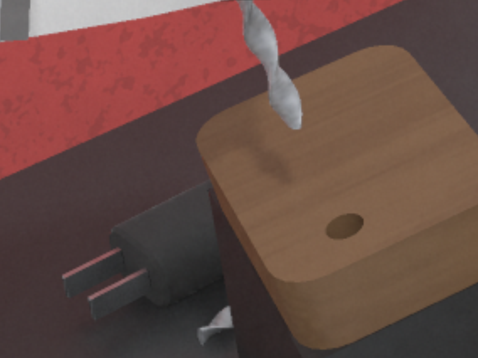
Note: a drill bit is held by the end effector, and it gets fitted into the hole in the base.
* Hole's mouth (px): [344, 226]
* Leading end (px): [293, 123]
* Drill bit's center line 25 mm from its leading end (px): [249, 11]
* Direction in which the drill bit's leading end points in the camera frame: [0.26, 0.83, 0.50]
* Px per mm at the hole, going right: 5.3
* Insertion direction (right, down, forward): [0.23, 0.82, 0.52]
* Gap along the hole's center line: 0.024 m
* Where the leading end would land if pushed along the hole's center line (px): [330, 223]
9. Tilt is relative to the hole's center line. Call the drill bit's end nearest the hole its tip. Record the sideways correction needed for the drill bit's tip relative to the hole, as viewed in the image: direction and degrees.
Left, 2°
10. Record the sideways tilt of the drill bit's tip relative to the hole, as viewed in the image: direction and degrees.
Right, 2°
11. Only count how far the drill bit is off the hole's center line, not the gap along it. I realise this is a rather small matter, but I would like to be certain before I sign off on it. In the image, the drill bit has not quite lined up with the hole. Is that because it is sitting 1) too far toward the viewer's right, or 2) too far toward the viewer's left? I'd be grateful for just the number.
2
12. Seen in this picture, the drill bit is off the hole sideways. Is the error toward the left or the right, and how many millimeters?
Toward the left, 2 mm
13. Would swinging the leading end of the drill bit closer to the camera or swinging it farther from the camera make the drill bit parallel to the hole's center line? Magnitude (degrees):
Farther, 2 deg
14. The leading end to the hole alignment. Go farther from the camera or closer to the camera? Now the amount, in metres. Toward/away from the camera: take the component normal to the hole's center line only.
Closer, 0.002 m
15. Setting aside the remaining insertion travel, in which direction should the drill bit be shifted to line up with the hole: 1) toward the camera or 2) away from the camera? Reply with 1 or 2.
1
